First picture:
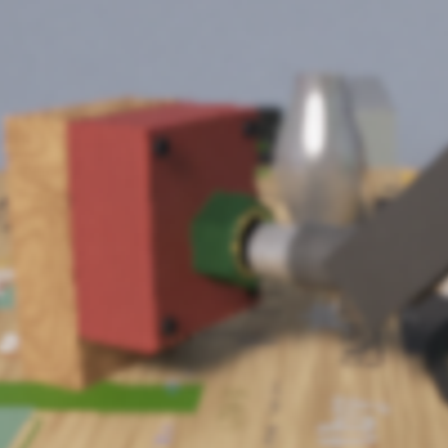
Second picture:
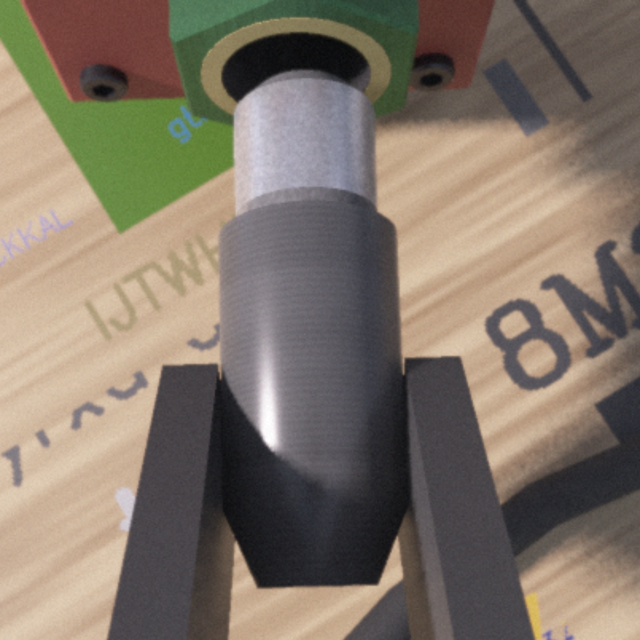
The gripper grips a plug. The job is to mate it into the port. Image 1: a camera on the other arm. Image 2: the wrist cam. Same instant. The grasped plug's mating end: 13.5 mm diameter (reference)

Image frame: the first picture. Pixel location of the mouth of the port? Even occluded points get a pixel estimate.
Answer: (253, 242)

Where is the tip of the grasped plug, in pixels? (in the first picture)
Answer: (259, 248)

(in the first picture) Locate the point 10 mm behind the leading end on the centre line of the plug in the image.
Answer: (292, 253)

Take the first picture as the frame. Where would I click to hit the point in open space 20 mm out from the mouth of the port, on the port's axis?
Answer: (320, 251)

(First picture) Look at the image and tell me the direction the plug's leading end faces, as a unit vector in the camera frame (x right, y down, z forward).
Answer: [-0.90, -0.10, 0.43]

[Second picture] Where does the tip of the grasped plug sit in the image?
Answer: (303, 98)

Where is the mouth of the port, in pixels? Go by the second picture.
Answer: (296, 78)

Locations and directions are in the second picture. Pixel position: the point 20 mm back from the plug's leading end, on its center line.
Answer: (309, 301)

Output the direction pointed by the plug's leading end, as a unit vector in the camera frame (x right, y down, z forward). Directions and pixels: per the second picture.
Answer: [-0.03, -0.99, 0.11]

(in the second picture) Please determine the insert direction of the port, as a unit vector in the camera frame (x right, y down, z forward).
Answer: [-0.03, -0.99, 0.11]

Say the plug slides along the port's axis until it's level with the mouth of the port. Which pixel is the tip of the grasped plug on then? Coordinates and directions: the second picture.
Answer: (303, 87)

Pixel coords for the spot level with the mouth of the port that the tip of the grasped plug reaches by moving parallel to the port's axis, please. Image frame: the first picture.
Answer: (255, 248)

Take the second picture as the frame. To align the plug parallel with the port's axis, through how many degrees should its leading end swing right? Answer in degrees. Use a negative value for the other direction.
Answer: 0

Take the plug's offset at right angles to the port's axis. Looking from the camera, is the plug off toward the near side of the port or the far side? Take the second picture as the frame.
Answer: Far side

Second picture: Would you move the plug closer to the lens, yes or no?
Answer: Yes
